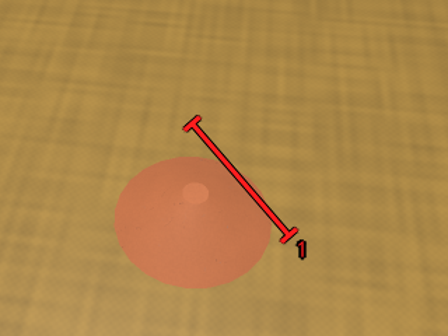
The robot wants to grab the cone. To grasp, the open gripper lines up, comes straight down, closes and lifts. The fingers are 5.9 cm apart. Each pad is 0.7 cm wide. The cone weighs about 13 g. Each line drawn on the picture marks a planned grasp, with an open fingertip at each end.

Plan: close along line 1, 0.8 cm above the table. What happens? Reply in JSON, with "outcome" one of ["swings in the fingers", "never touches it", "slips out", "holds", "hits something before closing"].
{"outcome": "never touches it"}
